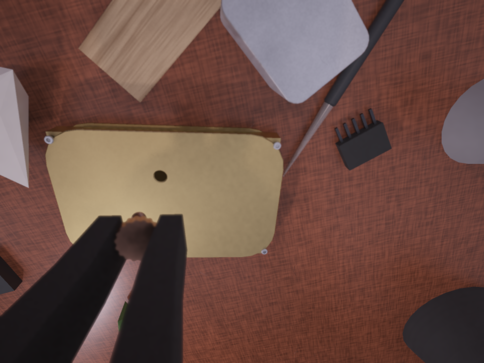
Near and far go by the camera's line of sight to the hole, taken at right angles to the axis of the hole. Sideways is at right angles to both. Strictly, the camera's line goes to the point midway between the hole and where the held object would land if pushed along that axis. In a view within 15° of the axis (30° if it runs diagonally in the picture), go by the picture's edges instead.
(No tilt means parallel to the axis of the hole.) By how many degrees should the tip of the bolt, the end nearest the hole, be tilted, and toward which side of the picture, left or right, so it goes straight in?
8° to the right
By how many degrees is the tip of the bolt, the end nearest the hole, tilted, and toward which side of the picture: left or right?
8° to the left
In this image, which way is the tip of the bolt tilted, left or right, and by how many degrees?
Left, 8 degrees
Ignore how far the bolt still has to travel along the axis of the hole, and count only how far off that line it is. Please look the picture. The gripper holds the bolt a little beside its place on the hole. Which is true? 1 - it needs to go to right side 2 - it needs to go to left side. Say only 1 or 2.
1
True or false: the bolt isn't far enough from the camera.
True
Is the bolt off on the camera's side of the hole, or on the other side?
the camera's side
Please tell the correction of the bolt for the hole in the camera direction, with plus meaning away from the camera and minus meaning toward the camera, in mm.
+0.9 mm
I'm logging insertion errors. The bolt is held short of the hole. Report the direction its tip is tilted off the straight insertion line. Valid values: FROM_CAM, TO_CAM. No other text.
FROM_CAM
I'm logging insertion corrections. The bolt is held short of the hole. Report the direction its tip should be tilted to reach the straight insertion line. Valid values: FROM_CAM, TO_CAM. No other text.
TO_CAM
